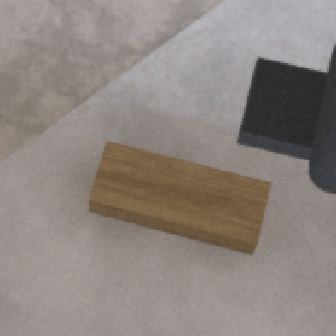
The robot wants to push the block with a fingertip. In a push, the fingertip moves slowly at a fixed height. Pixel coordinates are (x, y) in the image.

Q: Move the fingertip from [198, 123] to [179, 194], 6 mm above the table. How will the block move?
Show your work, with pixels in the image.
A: In the image, it goes mostly down.
The center of mass is at [178, 197].
The push's line passes through the center of mass.
Pushing down, through the center of mass, slides it with almost no turn.
Answer: It slides along with almost no turn.
